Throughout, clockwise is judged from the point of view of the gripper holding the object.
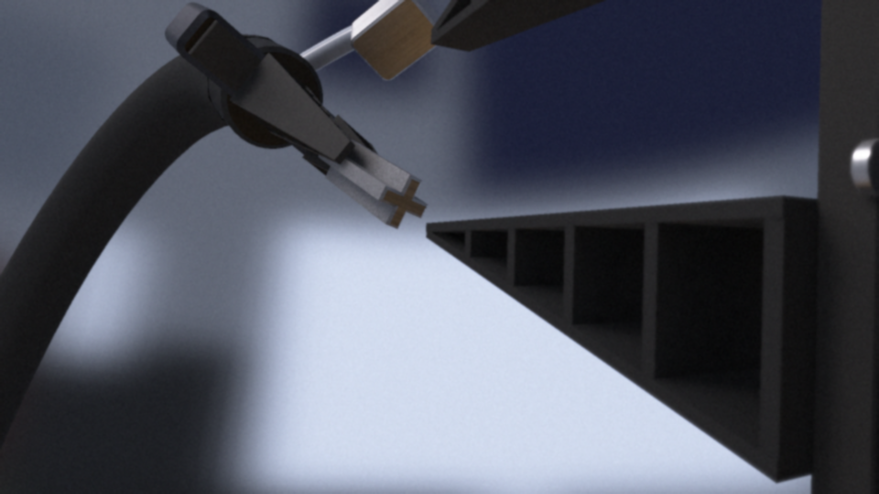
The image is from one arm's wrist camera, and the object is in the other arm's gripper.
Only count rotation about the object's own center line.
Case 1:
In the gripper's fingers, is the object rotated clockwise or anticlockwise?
clockwise
